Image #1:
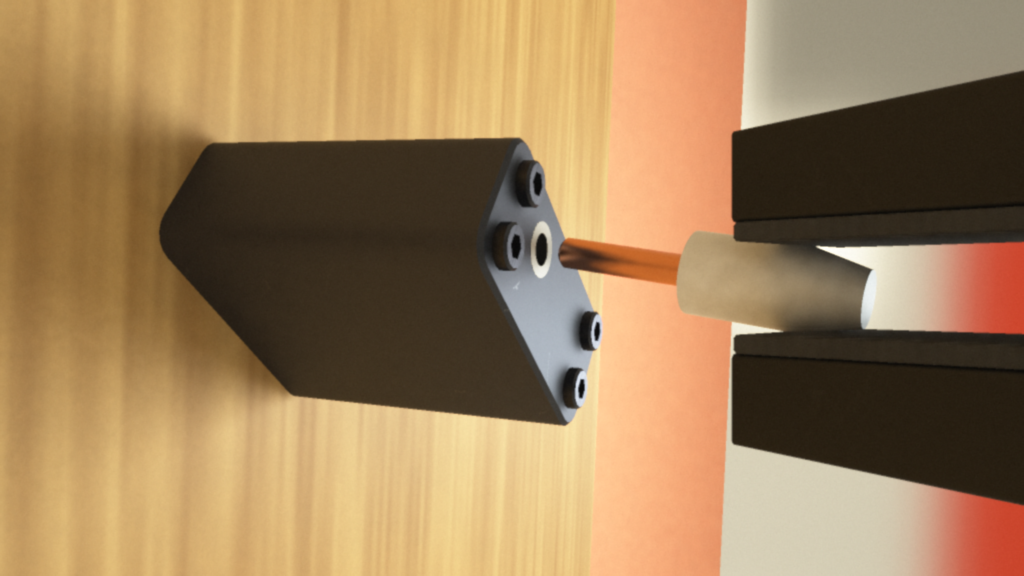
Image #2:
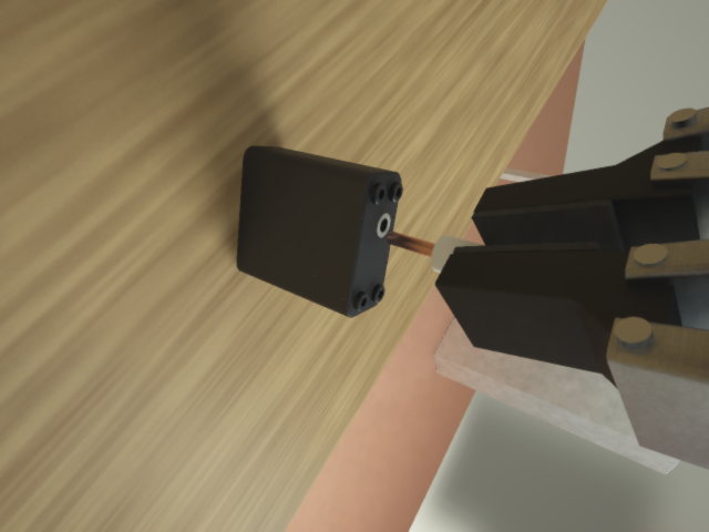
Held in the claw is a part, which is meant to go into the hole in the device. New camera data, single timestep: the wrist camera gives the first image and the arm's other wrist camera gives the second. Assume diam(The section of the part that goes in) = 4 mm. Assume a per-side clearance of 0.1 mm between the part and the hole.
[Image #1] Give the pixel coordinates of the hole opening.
(541, 249)

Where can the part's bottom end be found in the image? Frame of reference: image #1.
(563, 252)

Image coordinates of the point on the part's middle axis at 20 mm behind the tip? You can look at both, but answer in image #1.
(708, 274)

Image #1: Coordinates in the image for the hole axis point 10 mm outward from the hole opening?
(616, 252)

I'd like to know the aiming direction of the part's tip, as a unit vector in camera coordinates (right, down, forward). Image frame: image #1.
[-0.85, -0.15, 0.51]

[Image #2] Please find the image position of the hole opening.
(383, 225)

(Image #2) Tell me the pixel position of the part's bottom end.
(389, 237)

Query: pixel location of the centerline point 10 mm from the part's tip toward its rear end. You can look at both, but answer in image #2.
(417, 245)

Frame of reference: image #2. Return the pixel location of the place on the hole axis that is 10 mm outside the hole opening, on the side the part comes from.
(414, 234)

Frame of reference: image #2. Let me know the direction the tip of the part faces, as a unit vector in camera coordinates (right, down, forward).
[-0.72, -0.28, 0.63]

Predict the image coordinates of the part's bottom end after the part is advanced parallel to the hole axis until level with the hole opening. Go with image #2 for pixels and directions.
(386, 236)

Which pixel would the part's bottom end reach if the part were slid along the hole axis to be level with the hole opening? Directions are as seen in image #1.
(553, 251)

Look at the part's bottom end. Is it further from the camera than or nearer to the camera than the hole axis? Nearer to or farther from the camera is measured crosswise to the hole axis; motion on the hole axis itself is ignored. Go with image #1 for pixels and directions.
Further

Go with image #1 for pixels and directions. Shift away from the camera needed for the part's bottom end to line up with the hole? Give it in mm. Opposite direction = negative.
-4

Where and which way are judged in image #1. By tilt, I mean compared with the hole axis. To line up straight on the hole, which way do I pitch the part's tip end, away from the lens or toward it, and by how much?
Toward the lens, 8°

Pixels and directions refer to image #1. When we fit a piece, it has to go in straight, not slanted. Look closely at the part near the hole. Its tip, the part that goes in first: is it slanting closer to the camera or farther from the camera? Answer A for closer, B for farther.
B

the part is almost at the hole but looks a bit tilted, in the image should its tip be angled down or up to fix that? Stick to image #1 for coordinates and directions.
its tip should be angled down.

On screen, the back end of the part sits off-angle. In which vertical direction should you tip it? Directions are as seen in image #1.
Up

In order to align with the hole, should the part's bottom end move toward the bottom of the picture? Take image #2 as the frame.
No

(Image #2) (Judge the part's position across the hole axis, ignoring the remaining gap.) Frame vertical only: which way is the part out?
Toward the bottom
